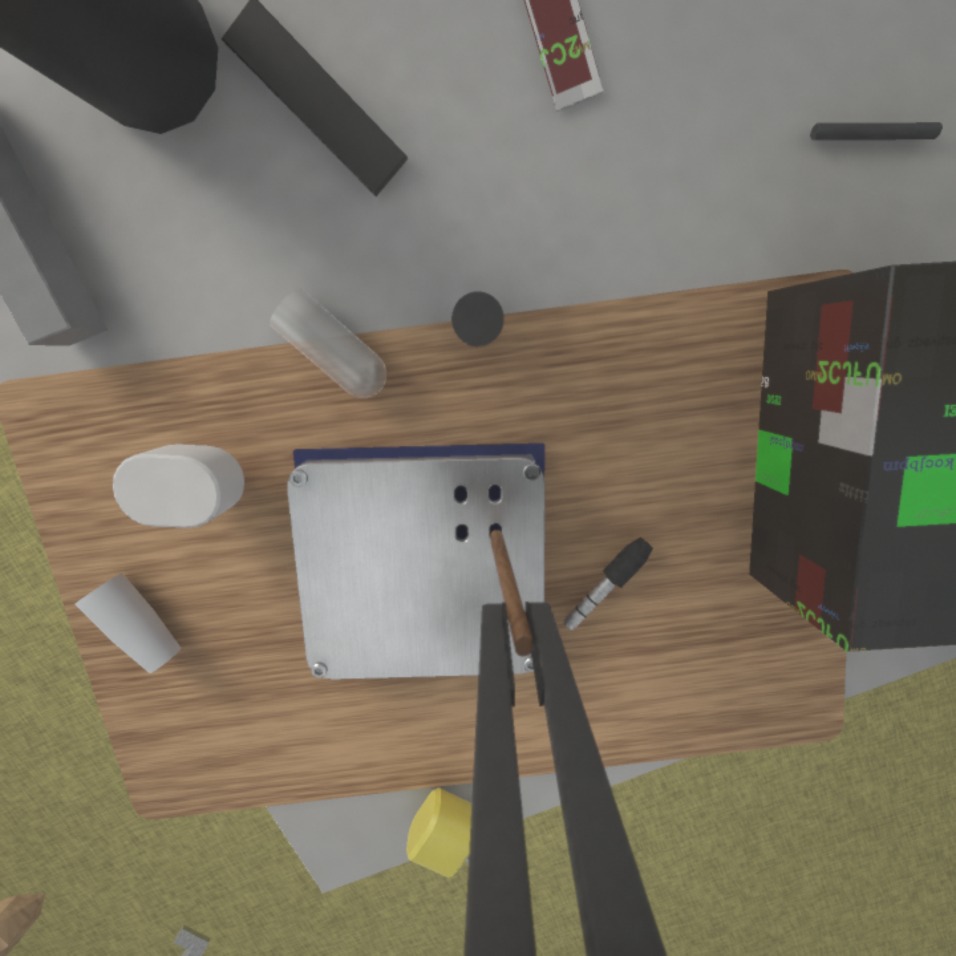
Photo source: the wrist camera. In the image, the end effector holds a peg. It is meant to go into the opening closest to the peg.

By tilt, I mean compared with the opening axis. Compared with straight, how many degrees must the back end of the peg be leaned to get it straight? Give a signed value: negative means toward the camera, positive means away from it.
-7°

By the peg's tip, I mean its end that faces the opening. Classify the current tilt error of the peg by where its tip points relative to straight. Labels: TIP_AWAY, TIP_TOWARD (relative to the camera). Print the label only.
TIP_TOWARD

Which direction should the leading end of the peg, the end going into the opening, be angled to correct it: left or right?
right

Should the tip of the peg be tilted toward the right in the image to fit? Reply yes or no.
yes
